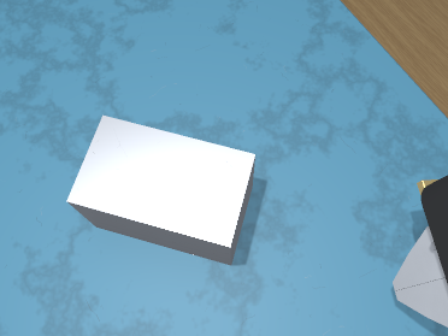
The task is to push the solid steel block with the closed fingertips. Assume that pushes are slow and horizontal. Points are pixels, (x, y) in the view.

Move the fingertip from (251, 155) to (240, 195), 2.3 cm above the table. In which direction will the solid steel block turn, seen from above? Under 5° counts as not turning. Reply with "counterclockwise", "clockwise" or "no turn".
clockwise
